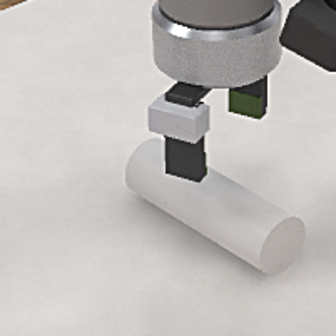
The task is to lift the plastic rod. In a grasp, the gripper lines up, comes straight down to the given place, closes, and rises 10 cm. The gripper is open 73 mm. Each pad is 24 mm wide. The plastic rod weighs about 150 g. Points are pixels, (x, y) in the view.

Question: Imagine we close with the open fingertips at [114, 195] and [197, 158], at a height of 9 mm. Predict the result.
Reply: It's held firmly, and lifts cleanly.
